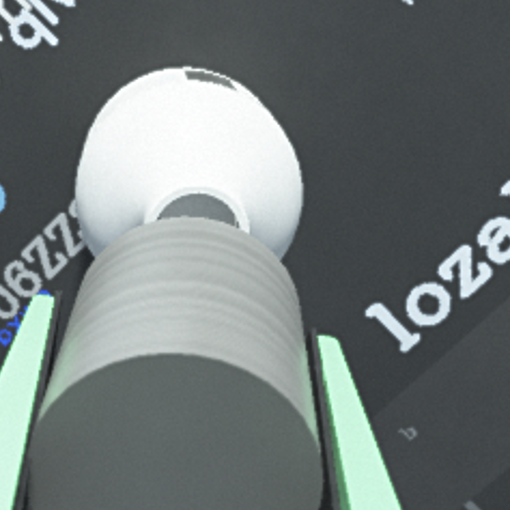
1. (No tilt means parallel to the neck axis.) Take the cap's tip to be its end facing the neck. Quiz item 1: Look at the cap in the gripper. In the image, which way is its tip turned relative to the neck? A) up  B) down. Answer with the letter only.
A
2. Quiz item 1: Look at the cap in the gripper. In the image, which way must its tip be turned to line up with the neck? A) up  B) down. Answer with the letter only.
B
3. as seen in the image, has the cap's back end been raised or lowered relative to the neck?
it's been lowered.
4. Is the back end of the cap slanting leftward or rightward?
It slants leftward.
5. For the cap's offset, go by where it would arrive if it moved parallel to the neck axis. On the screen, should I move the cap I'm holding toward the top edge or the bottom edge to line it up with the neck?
bottom
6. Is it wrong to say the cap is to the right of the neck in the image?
Yes
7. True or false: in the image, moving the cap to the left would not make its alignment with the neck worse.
False
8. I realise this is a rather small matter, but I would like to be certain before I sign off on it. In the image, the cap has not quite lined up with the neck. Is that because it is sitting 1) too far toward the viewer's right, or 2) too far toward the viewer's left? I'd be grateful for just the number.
2
